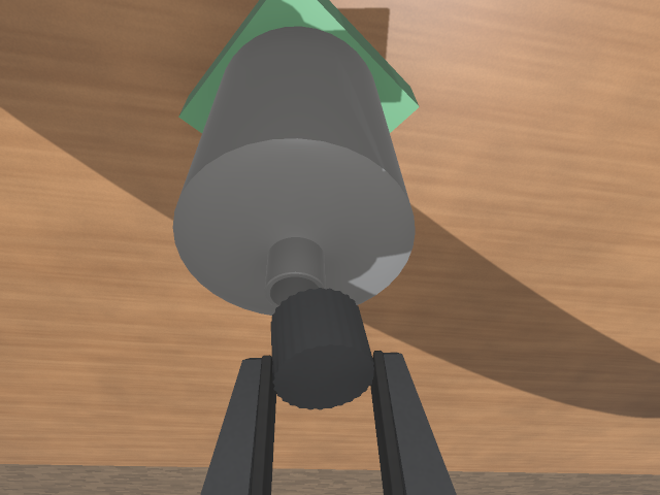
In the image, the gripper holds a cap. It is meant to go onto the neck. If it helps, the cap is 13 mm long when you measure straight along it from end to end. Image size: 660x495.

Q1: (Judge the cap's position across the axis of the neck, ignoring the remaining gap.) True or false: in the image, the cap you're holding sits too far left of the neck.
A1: False
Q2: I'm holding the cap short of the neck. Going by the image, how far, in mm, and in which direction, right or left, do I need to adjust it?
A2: 4.1 mm, left
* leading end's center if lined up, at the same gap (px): [294, 322]
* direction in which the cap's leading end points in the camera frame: [-0.14, -0.59, 0.80]
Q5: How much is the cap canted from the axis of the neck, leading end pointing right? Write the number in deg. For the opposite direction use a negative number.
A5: -5
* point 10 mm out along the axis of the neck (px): [294, 335]
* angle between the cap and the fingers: 9 degrees
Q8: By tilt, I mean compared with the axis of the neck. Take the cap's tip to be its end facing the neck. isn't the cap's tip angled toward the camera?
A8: no
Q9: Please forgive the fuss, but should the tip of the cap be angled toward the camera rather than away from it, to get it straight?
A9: Yes
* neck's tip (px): [295, 293]
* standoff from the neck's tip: 7.0 mm
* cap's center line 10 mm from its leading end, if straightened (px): [317, 368]
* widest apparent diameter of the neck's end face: 61 px
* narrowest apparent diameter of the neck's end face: 40 px
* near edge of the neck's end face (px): [294, 272]
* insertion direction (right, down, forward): [-0.04, -0.69, 0.72]
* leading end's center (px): [316, 321]
